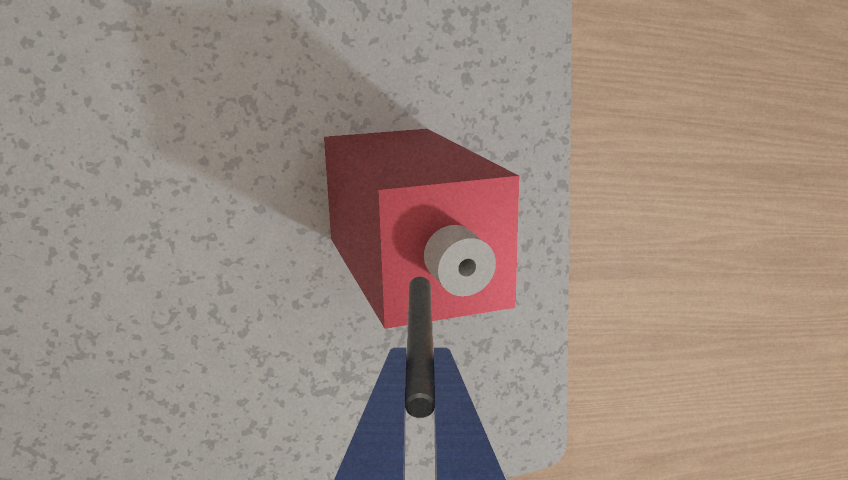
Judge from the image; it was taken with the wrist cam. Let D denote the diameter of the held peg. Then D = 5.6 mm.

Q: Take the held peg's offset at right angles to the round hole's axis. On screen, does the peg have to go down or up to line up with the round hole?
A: Down

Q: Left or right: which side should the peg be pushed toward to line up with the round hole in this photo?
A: right

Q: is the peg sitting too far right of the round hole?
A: no

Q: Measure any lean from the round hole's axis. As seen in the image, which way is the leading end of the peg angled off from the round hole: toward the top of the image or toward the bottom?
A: top

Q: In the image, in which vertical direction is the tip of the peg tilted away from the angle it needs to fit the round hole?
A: Up

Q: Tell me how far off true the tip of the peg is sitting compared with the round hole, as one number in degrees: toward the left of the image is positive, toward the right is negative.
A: -18°
